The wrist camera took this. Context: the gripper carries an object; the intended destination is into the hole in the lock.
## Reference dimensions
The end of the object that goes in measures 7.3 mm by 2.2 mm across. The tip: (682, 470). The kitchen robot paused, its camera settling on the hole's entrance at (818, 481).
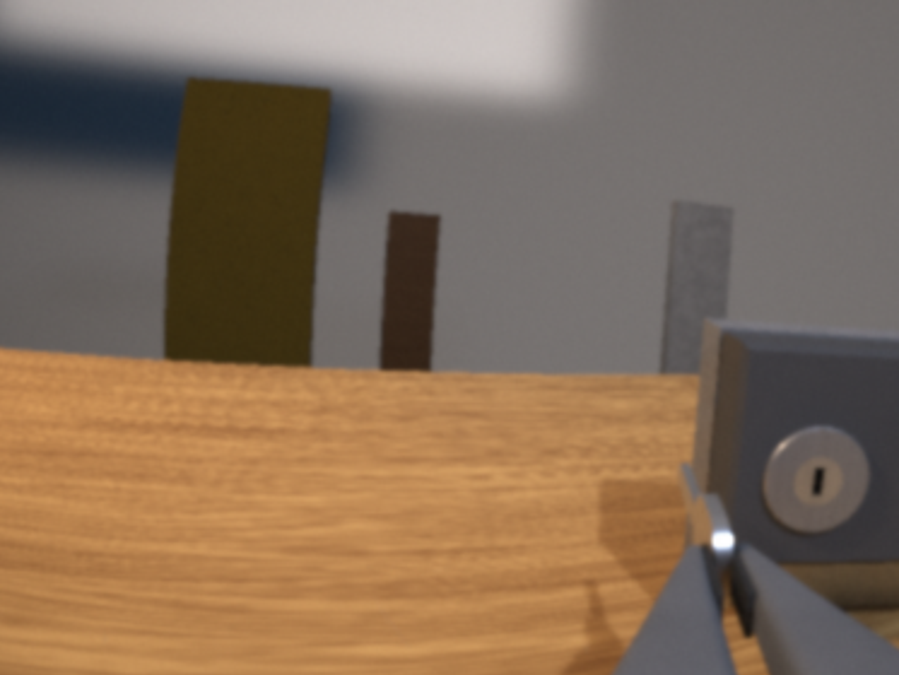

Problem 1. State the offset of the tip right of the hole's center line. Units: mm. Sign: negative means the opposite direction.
-35.9
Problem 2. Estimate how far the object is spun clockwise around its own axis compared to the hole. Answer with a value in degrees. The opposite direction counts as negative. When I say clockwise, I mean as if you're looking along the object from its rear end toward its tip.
-4
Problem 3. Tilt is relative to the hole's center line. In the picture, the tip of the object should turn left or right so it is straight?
right
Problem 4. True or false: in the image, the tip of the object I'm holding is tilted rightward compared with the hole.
False
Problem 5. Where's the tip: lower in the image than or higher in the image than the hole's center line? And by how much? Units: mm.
4.8 mm higher
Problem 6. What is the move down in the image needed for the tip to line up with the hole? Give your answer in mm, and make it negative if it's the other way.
4.8
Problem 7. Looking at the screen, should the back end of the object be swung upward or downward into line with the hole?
upward
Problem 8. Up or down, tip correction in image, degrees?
Down 11°
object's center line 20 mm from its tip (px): (696, 511)
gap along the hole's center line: 2.4 mm
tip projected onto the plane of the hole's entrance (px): (681, 468)
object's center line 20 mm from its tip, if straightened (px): (689, 496)
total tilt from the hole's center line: 12°
